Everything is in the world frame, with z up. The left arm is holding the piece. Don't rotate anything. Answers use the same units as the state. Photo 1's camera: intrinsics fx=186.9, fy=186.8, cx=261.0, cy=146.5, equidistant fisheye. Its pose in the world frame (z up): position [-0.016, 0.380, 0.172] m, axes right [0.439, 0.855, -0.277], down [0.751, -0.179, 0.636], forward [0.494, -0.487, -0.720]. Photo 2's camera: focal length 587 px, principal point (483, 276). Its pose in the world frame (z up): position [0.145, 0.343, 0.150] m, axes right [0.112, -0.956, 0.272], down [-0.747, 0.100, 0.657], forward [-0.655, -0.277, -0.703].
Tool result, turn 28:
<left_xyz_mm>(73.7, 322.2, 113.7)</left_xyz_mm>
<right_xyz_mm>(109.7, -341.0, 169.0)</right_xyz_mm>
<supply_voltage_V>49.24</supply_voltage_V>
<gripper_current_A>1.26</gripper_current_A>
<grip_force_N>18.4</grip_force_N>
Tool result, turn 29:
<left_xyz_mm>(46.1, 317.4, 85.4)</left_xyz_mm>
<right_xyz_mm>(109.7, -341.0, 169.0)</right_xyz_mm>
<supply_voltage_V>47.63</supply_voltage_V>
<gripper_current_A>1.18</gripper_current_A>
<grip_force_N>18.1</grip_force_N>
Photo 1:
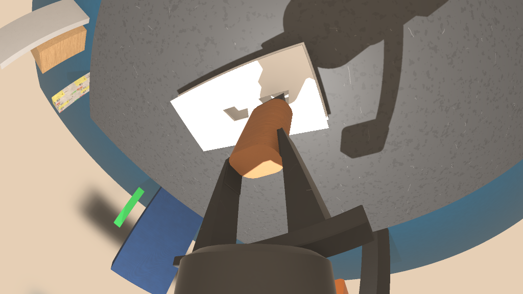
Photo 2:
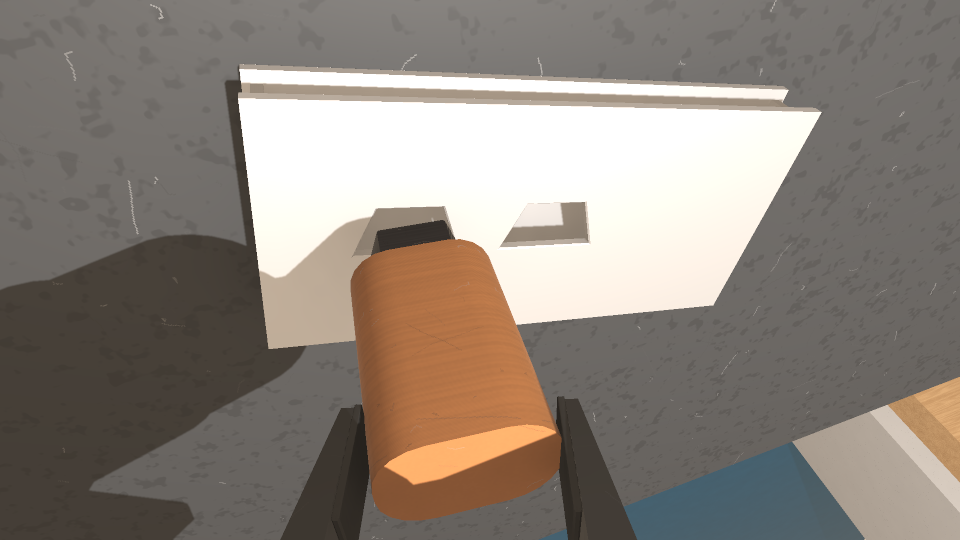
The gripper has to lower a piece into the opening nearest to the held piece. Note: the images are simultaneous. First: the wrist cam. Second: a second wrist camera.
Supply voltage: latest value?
47.63 V

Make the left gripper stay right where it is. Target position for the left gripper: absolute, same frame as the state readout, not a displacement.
(46.1, 317.4, 85.4)
